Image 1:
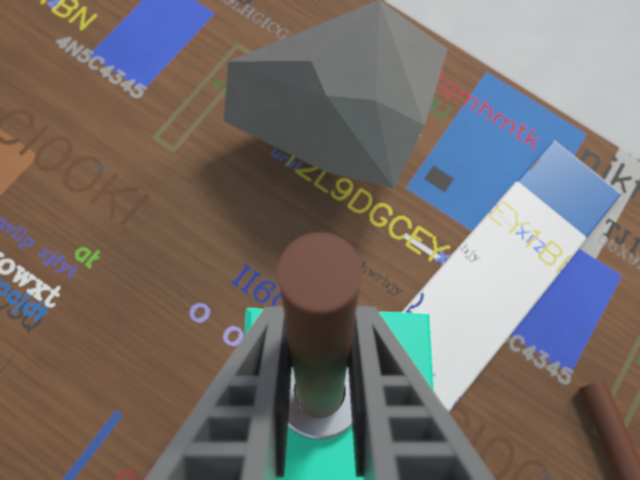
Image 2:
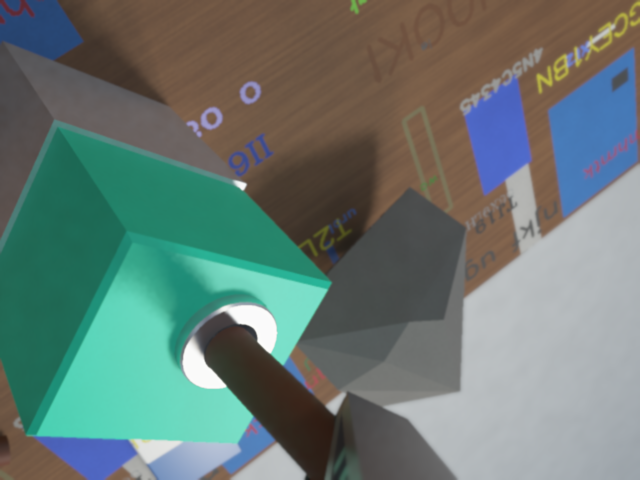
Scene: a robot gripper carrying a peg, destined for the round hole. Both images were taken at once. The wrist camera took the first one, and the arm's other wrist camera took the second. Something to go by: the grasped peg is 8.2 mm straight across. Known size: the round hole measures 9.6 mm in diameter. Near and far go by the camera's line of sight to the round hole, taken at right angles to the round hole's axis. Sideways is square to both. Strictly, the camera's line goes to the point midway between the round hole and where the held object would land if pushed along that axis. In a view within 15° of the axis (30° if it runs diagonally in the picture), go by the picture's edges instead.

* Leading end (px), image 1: x=319, y=395
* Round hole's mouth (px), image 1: x=319, y=390
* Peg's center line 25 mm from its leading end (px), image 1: x=319, y=364
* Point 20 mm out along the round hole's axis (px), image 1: x=335, y=369
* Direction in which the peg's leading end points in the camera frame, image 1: [0.00, 0.38, 0.93]
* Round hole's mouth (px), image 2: x=231, y=348
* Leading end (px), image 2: x=228, y=349
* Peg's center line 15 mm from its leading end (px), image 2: x=279, y=402
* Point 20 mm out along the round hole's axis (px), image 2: x=291, y=433
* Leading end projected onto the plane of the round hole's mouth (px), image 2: x=226, y=346
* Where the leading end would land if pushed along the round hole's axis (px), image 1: x=319, y=395
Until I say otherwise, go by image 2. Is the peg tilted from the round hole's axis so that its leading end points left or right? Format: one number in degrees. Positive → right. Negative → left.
-7
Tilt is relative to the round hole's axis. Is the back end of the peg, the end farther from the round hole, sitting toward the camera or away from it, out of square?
Toward the camera
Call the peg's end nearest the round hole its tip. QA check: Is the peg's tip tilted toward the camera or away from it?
The tip is tilted 3° away from the camera.
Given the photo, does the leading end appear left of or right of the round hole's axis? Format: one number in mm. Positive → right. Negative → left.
-0.5
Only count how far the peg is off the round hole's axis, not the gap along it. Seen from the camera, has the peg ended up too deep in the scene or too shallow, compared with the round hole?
Too shallow
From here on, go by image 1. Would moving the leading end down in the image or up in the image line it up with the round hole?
Up
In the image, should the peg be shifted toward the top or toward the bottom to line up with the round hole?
Toward the top
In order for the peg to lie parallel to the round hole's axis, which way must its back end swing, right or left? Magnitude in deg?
Right, 7°
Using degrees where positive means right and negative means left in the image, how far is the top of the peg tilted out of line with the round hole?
-7°
